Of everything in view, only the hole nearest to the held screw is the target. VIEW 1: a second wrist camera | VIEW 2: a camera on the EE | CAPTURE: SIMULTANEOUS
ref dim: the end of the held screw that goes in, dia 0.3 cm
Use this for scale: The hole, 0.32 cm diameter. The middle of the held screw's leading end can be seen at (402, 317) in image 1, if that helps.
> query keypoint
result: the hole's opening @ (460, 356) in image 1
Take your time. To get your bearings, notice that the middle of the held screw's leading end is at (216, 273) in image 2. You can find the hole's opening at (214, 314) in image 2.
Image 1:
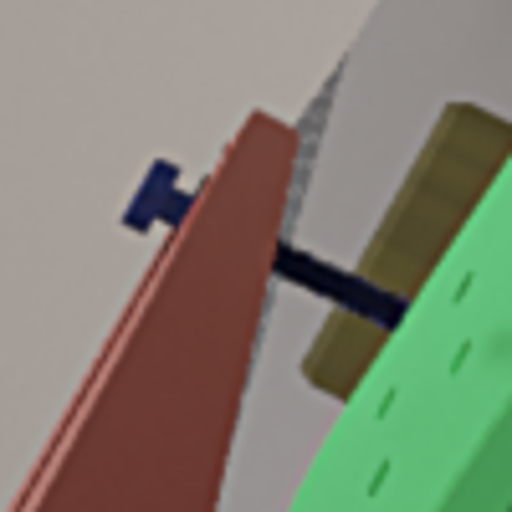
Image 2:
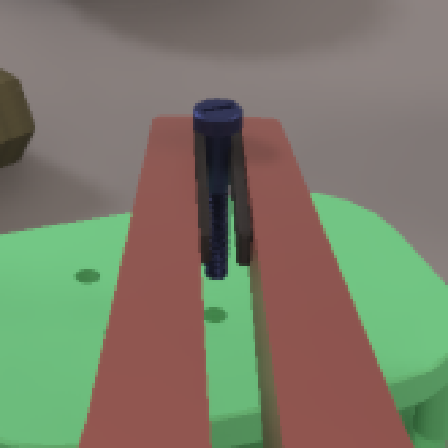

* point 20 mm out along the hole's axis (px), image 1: (230, 240)
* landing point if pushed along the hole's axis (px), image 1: (463, 348)
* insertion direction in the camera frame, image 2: [-0.01, 0.88, 0.47]
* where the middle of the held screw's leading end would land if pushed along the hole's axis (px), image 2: (214, 310)
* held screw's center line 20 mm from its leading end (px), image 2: (217, 126)
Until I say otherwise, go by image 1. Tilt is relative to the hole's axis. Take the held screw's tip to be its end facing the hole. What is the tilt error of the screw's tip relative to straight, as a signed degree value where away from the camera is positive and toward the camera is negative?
-2°
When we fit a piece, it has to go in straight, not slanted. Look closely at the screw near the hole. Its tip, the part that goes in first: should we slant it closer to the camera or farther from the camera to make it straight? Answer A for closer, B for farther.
B
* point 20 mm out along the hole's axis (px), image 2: (221, 173)
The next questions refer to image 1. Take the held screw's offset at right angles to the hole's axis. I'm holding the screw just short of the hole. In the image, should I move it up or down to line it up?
down
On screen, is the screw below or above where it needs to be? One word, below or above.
above
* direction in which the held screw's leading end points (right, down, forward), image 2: [0.03, 0.89, 0.45]
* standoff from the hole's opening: 0.5 cm
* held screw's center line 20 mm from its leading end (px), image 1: (166, 203)
